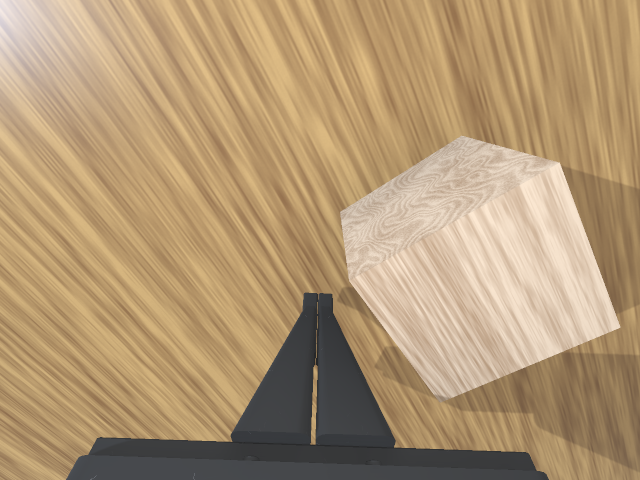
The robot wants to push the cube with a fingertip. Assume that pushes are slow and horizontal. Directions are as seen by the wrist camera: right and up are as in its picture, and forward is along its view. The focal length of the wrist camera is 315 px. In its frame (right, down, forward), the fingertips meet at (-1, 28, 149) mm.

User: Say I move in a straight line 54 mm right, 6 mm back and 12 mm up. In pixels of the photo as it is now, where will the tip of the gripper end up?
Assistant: (436, 276)

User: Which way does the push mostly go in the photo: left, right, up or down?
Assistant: right

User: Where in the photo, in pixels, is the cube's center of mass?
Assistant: (451, 258)

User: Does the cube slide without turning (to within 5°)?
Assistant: No
